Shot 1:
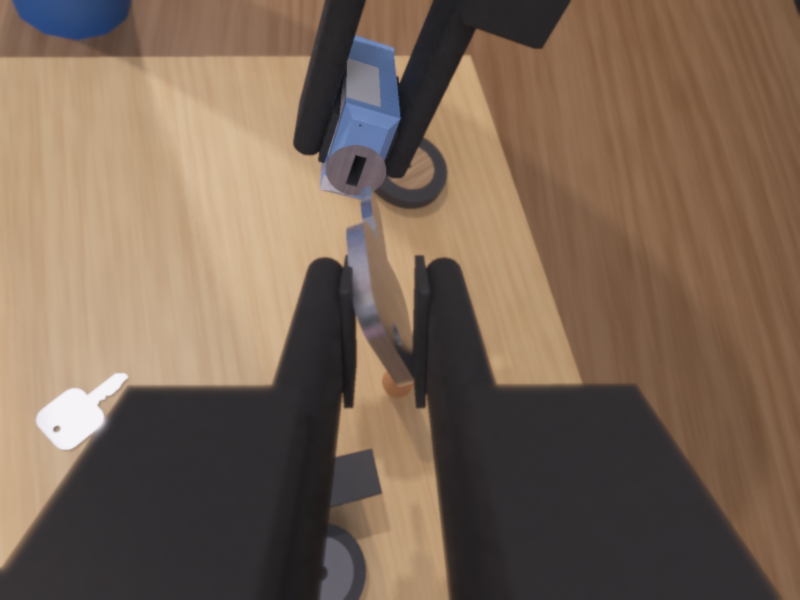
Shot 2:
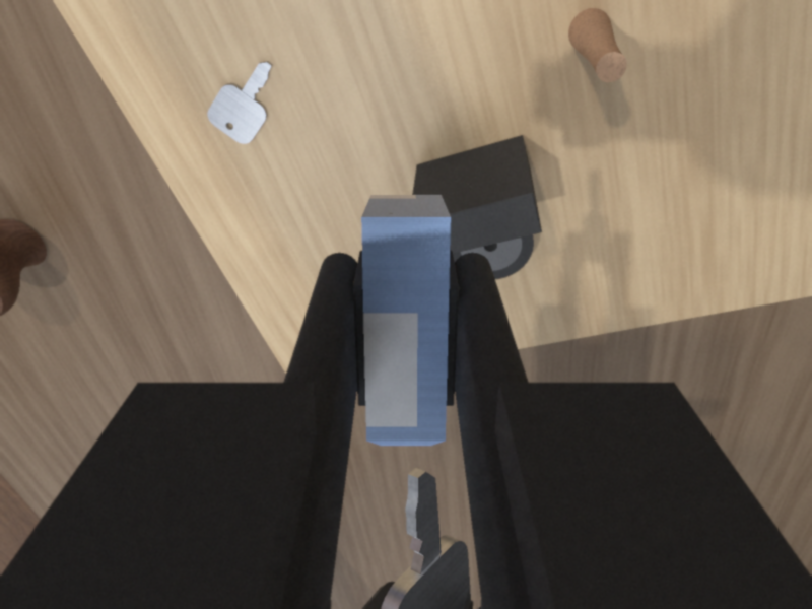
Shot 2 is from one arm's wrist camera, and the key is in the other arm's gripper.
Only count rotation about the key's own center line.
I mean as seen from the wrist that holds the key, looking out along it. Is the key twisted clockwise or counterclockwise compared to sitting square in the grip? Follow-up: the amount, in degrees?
Counterclockwise, 19.8°

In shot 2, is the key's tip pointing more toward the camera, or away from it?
Toward

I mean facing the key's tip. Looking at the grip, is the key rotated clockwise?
Yes
